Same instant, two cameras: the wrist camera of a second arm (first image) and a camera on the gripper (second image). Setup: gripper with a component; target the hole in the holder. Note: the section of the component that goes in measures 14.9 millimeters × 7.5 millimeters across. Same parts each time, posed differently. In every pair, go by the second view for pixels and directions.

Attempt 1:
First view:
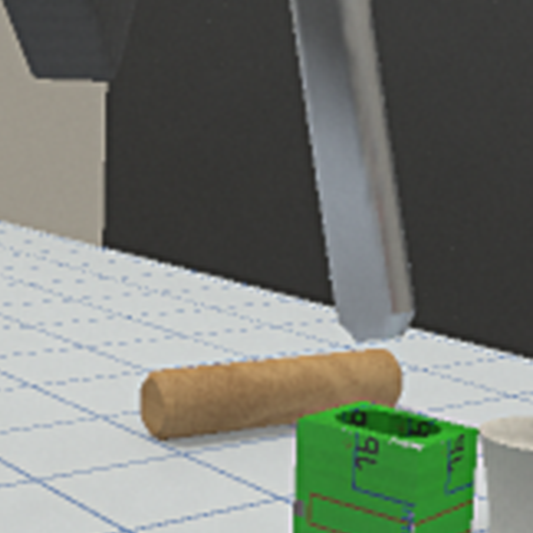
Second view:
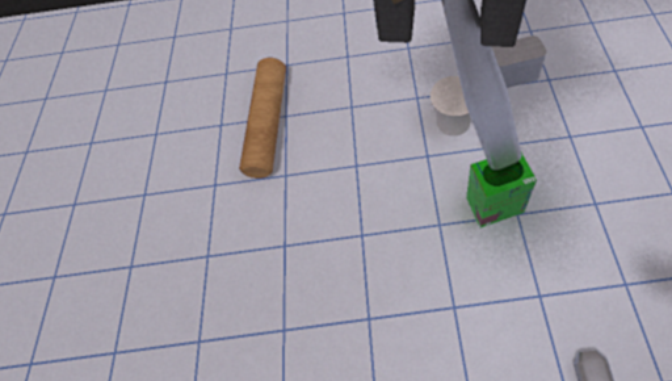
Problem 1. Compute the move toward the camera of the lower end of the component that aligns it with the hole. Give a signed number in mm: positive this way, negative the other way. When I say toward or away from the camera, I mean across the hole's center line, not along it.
-2.3

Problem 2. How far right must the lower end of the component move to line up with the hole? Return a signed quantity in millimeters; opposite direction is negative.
0.0

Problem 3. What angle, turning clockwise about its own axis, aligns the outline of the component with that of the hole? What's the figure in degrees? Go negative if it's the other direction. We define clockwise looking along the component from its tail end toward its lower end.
-1

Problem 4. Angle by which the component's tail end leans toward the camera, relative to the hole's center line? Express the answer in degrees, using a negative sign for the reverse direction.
9

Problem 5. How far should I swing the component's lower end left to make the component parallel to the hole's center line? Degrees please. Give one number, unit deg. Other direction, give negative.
11

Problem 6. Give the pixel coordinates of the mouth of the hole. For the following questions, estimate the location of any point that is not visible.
(503, 171)

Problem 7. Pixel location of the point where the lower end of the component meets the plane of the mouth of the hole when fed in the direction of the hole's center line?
(502, 175)

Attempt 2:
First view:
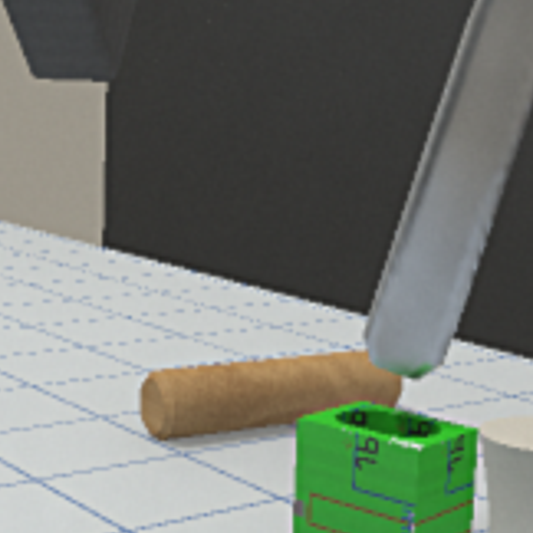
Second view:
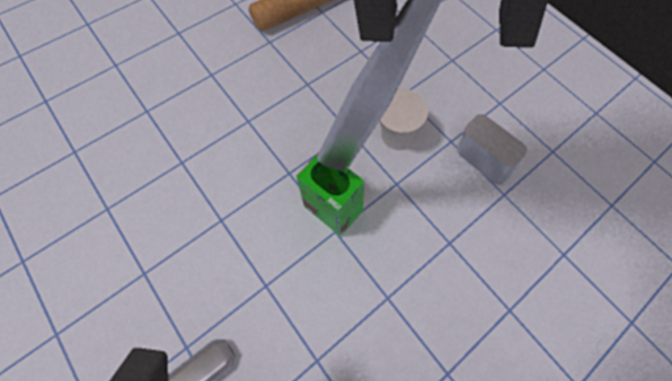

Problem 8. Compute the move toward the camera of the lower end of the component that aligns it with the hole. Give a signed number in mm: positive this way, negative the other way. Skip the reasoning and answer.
3.2

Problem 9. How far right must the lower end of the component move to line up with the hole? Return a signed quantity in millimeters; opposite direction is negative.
-1.5

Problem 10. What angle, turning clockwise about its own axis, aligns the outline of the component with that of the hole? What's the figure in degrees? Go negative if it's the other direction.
28

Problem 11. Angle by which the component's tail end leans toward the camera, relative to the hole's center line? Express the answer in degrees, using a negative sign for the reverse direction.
3

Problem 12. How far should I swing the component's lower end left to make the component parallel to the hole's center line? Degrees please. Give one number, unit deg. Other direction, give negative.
-15

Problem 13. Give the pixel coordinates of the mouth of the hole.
(330, 178)

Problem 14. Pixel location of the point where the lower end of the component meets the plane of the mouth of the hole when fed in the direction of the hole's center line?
(332, 171)

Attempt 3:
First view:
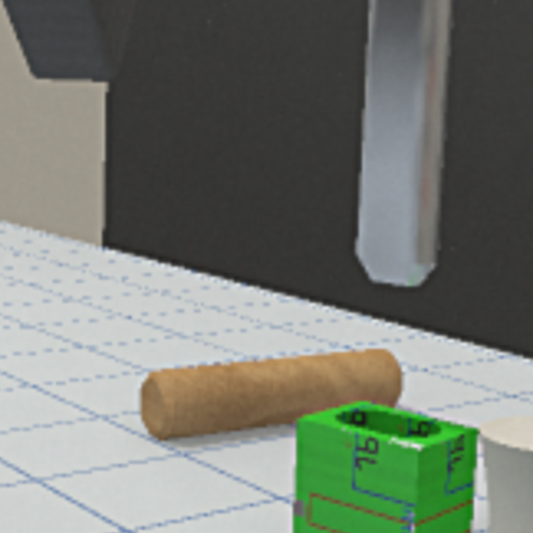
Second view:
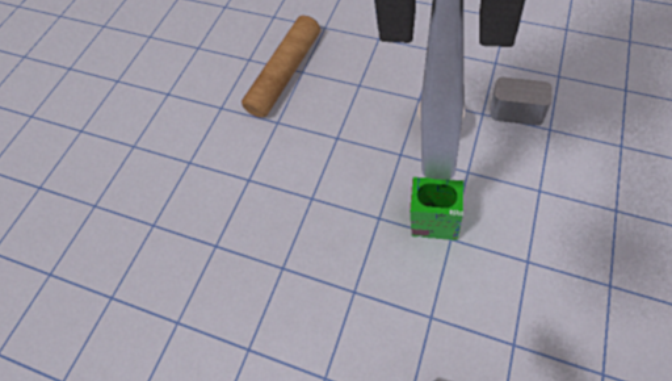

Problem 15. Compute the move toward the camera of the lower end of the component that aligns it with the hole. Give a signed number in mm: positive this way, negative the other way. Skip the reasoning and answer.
0.0

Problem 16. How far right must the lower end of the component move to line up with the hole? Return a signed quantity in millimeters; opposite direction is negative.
0.0

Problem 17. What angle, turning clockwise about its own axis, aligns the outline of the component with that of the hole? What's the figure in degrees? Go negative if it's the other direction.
0

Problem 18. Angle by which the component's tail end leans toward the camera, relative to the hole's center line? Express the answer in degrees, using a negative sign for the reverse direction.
0

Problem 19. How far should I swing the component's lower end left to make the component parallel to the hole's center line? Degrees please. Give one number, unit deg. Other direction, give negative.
0

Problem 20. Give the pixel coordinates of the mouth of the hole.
(437, 195)

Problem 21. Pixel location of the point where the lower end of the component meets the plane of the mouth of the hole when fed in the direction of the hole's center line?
(437, 195)
